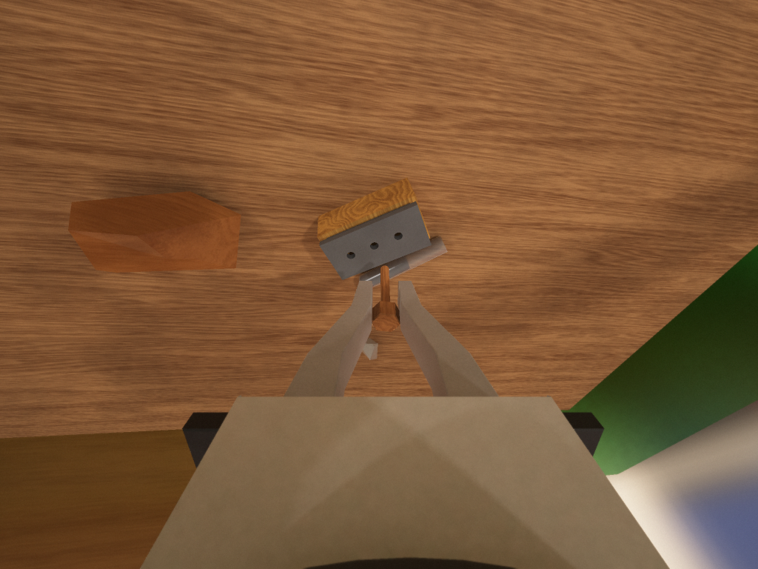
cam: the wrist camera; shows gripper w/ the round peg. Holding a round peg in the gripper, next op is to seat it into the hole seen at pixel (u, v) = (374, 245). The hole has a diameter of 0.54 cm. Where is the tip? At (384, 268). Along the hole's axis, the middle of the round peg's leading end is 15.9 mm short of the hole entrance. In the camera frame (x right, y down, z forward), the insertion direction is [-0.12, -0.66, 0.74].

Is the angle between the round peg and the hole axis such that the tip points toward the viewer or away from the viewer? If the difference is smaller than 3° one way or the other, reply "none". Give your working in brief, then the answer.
Tip at (384, 268)
30 mm back along its center line: (385, 304)
If it were straight, that would be at (392, 304)
The difference has a component of 1.1 px toward the viewer
At about 1.31 px/mm, that's 1.1 / 1.31 = 0.8 mm
Its tail end leans asin(0.8 / 30) = 2° that way, so its tip points away from the viewer
Final answer: none

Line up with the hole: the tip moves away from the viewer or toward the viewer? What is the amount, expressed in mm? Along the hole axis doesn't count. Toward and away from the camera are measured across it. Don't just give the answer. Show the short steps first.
Tip at (384, 268), hole at (374, 245)
Gap along the axis ≈ 15.9 mm
Pushed straight in, it lands at (381, 253)
Its miss has a component of 8.5 px away from the viewer
Scale that way ≈ 1.29 px/mm
Offset = 8.5 / 1.29 = 6.6 mm
Final answer: Toward, 6.6 mm

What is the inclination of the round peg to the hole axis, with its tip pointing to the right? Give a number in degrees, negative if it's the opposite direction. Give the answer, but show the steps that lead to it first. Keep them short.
Tip at (384, 268)
30 mm back along its center line: (385, 304)
If it were straight, that would be at (392, 304)
The difference has a component of 6.7 px to the left
At about 1.89 px/mm, that's 6.7 / 1.89 = 3.5 mm
Its tail end leans asin(3.5 / 30) = 7° that way, so its tip points to the right
Final answer: +7

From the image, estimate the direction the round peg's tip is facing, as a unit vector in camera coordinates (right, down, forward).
[0.00, -0.66, 0.75]
